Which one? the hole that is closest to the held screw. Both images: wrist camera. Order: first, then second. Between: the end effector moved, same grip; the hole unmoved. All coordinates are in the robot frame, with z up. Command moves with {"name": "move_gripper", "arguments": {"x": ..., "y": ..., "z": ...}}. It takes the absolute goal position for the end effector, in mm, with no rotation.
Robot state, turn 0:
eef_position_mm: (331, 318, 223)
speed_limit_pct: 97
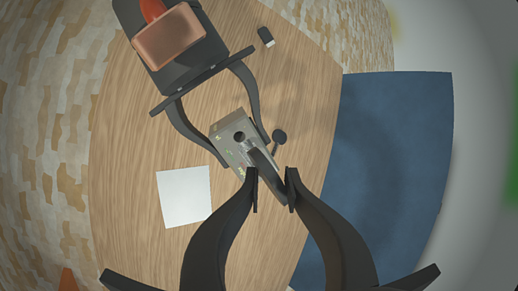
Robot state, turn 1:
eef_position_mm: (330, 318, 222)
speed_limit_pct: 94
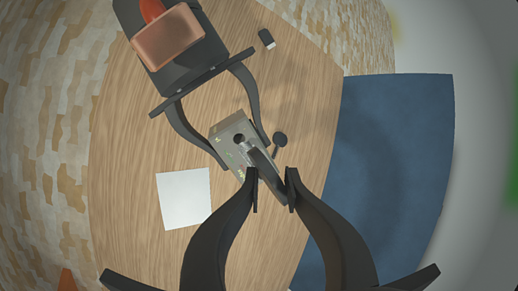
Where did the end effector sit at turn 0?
(331, 318, 223)

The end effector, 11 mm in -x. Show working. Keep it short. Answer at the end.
Now at (330, 318, 222)
Move by (-11, 0, 0)
x: 330 - 11 = 319
y: 318 + 0 = 318
z: 222 + 0 = 222
Answer: {"name": "move_gripper", "arguments": {"x": 319, "y": 318, "z": 222}}

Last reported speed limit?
94%
